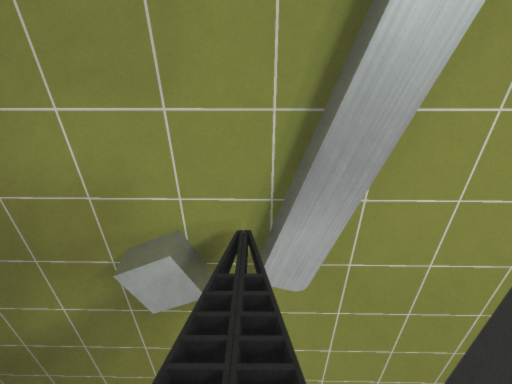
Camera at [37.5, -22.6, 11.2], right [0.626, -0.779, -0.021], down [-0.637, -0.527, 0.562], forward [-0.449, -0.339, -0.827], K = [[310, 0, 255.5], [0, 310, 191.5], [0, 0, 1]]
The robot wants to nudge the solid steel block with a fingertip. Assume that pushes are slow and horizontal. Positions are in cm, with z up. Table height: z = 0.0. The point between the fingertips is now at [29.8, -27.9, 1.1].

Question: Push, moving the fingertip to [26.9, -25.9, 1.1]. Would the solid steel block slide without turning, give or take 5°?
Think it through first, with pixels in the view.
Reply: The push goes from [244, 236] to [170, 252].
In the view, it goes mostly left.
The center of mass is at [165, 272].
The push's line passes above the center of mass.
Pushing left, above the center of mass, turns it counterclockwise.
Answer: No.

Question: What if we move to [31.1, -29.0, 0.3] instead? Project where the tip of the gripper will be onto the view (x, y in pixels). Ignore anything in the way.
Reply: [283, 220]

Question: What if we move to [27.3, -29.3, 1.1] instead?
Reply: [236, 280]

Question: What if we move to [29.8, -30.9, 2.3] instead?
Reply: [297, 288]
